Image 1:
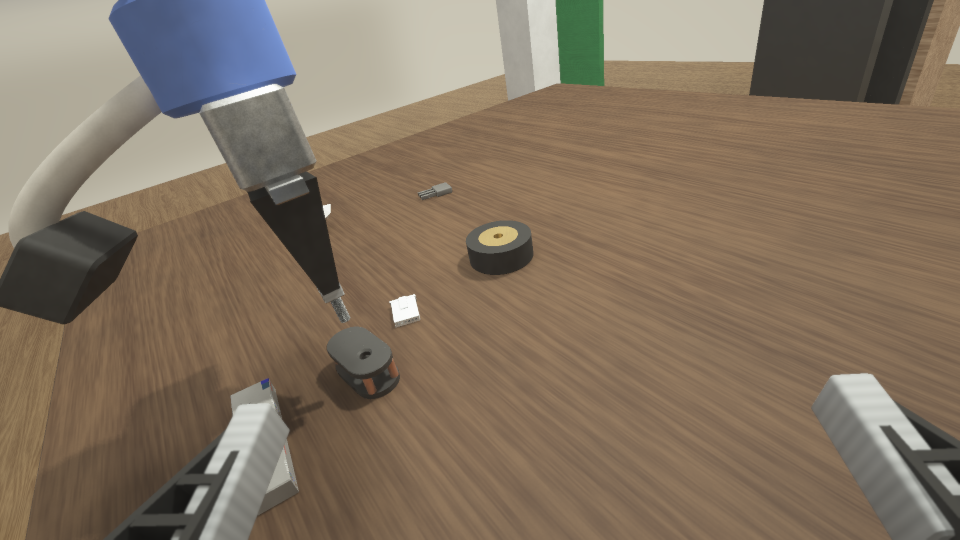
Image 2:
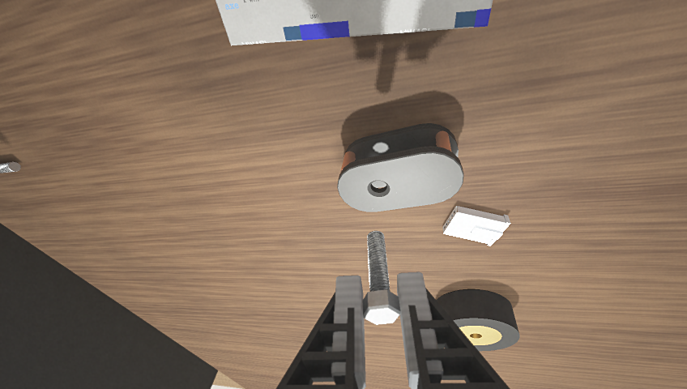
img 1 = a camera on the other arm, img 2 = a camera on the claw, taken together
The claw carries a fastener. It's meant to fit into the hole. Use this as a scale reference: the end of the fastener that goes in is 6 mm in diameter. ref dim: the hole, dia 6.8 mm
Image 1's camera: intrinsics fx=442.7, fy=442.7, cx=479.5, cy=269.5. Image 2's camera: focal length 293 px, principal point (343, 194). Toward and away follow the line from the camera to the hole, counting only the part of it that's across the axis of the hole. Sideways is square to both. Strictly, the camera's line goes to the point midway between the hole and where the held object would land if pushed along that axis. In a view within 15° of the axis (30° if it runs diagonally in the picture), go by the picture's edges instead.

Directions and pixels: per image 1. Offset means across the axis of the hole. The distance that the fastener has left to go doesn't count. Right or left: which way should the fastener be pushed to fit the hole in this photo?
It should be pushed to the right.
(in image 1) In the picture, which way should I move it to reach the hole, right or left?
right
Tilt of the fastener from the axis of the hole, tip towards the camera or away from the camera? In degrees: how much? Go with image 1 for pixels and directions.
8° towards
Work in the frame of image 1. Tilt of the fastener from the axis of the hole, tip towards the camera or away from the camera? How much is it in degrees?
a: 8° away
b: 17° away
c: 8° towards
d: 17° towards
c
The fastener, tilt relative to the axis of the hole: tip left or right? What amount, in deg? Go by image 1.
3° right
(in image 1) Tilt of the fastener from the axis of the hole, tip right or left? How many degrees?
3° right
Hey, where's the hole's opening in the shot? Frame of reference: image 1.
(364, 353)
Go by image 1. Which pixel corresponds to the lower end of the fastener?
(345, 320)
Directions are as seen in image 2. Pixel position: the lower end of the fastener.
(375, 236)
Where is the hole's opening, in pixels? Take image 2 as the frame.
(378, 188)
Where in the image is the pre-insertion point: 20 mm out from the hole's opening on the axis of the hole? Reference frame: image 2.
(374, 225)
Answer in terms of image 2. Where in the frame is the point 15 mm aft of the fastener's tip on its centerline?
(378, 273)
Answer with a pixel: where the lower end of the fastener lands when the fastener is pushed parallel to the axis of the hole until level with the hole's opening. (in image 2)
(380, 184)
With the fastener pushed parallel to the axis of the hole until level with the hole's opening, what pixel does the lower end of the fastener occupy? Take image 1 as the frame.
(360, 354)
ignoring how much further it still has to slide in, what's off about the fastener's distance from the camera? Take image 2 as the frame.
it's too close
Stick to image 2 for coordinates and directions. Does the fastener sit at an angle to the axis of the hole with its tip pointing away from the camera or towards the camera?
Away
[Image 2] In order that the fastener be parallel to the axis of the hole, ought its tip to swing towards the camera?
Yes
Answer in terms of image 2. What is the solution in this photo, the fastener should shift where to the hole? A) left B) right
A
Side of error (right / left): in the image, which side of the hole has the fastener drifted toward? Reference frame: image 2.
Right
